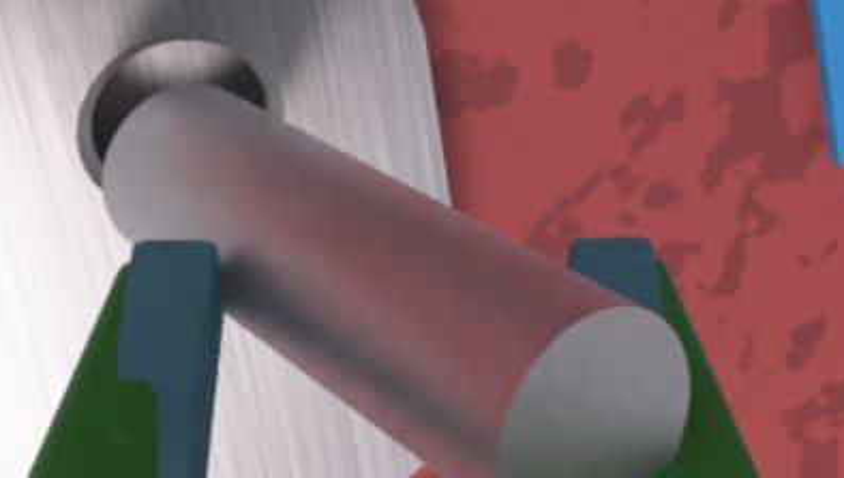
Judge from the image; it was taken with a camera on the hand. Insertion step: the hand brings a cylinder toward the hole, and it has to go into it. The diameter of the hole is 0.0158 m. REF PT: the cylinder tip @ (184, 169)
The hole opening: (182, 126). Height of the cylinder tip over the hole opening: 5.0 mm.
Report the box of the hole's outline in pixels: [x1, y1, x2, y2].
[92, 45, 269, 204]

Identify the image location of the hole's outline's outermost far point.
(207, 197)

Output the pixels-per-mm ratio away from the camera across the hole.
9.9

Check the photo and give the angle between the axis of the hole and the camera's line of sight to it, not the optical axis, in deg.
29

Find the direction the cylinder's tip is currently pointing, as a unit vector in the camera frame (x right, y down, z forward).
[-0.59, -0.19, 0.79]

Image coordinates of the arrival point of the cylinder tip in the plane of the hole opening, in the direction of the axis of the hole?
(174, 142)

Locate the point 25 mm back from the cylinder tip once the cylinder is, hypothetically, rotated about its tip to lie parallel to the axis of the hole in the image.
(242, 334)

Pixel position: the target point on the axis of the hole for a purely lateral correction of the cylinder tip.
(192, 152)

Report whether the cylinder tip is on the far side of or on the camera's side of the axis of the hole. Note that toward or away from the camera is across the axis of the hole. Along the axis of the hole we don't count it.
Far side

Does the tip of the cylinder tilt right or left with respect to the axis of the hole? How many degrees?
19 deg left

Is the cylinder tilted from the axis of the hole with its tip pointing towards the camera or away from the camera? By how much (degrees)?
4 deg away

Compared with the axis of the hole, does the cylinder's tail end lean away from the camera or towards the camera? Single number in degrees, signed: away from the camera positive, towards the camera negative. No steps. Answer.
-4
